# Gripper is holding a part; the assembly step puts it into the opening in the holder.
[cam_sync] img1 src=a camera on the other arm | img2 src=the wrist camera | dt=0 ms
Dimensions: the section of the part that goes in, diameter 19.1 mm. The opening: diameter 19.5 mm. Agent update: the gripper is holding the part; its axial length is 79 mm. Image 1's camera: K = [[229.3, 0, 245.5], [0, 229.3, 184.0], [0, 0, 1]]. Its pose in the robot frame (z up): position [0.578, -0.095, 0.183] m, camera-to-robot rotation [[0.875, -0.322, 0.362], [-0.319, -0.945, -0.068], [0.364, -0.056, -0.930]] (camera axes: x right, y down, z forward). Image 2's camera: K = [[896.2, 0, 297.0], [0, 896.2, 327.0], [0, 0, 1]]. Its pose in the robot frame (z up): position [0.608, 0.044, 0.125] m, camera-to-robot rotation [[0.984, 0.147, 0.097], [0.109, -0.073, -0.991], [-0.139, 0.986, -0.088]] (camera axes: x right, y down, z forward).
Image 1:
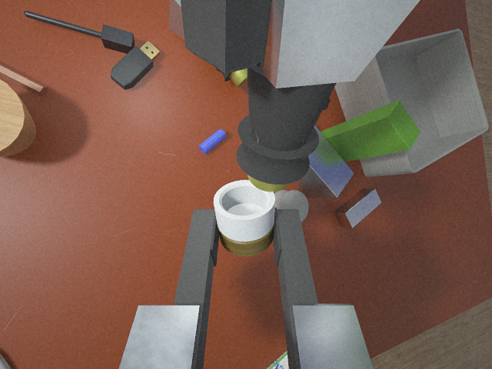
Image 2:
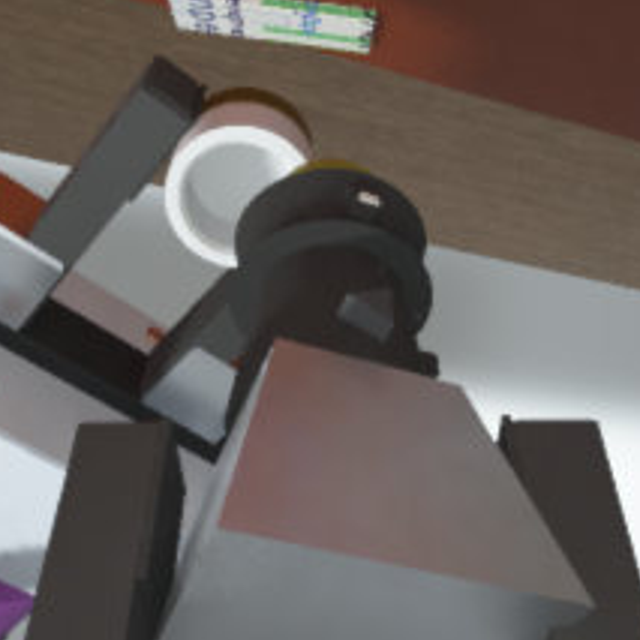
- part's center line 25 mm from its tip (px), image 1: [279, 129]
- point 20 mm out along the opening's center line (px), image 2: [235, 251]
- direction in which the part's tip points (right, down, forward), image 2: [0.02, -0.70, 0.71]
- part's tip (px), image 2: [329, 204]
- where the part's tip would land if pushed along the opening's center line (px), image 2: [328, 195]

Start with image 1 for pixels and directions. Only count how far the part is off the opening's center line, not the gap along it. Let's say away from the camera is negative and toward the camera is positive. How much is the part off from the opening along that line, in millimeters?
-10.2 mm

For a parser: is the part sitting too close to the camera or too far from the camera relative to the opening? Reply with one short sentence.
It is too far from the camera.
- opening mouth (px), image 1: [244, 197]
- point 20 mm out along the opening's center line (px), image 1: [241, 156]
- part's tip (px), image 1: [268, 176]
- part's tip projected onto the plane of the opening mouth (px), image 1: [268, 182]
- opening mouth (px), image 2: [241, 200]

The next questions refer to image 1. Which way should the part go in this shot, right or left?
It should go left.

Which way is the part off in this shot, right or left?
It's off to the right.
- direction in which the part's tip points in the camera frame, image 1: [-0.08, 0.66, 0.74]

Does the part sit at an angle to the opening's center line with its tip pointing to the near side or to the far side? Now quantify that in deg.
far side, 12°

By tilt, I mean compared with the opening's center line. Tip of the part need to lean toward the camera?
Yes

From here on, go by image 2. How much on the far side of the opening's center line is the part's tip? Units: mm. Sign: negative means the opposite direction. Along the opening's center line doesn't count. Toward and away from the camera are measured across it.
-1.0
